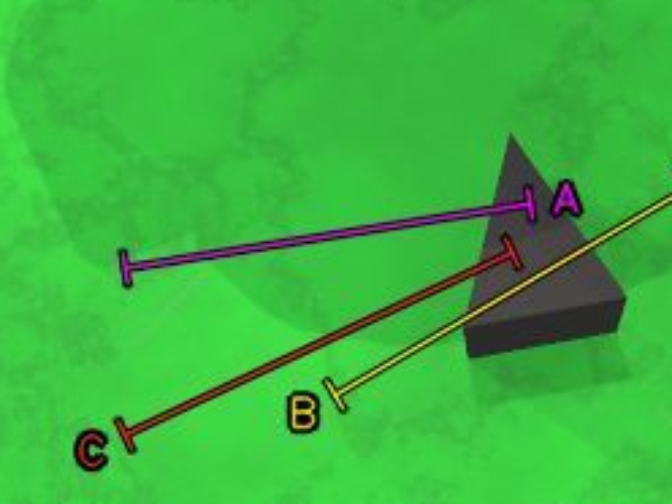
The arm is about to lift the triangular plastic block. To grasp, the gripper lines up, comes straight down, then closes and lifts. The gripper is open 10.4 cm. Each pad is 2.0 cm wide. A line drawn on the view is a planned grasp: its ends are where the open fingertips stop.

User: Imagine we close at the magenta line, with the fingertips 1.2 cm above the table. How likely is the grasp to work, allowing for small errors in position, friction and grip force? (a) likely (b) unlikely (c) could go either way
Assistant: b
